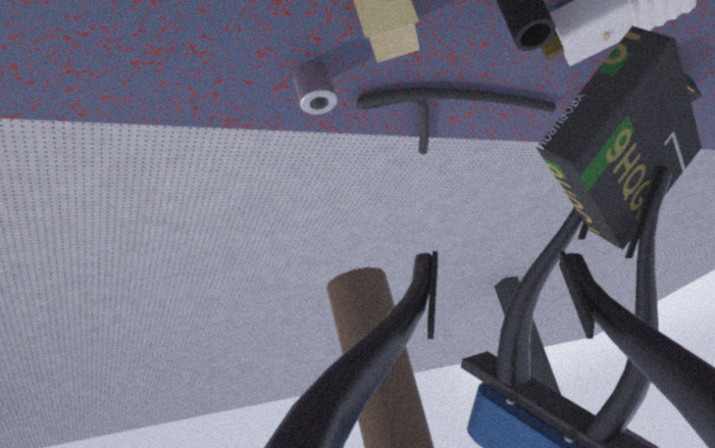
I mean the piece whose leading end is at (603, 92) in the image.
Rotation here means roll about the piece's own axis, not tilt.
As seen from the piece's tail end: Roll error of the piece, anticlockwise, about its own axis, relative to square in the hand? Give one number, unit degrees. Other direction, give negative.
9
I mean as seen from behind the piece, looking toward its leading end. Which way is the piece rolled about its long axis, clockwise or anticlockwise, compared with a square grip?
Anticlockwise
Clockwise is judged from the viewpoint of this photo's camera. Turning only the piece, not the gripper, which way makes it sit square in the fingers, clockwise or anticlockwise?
Anticlockwise
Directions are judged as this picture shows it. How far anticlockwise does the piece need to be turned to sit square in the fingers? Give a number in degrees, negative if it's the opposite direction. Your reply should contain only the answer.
9
